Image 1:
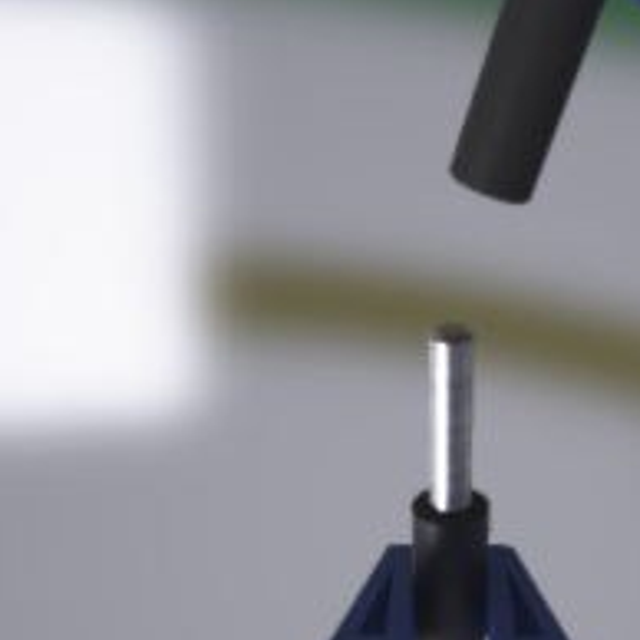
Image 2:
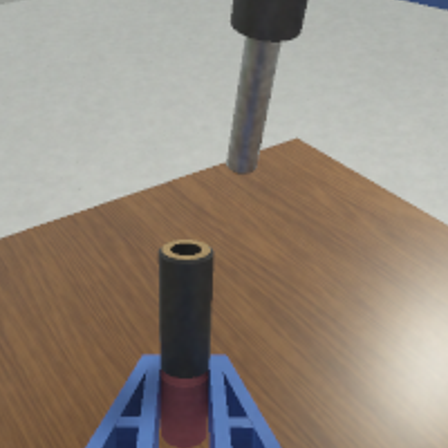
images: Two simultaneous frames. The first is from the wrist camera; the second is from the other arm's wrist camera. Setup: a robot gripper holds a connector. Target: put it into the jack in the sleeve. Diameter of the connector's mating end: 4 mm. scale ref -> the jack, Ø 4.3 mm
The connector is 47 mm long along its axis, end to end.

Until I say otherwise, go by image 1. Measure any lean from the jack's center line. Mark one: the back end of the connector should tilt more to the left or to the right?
left
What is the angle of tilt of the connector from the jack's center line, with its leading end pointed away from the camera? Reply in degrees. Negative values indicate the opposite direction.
-3.1
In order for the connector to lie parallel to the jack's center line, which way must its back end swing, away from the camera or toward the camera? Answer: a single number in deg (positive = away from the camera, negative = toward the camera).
-3.1
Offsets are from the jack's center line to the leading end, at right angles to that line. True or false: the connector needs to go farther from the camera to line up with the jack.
True
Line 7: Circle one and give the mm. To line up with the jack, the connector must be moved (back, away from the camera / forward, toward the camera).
Back, away from the camera, 7.1 mm
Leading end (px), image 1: [451, 329]
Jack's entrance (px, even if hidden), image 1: [488, 189]
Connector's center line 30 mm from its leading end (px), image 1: [450, 602]
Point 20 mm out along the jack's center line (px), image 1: [418, 388]
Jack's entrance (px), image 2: [186, 249]
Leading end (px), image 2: [240, 168]
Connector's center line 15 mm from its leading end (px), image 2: [260, 53]
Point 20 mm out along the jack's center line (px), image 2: [188, 94]
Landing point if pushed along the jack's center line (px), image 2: [236, 245]
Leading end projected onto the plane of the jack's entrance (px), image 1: [494, 208]
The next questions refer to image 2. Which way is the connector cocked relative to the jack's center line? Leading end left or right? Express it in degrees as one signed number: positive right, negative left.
-4.8
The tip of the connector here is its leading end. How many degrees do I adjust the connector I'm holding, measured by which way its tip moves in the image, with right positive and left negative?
4.8°
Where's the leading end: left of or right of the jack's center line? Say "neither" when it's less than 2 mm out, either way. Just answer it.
Right
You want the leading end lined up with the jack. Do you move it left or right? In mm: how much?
Left, 6.9 mm
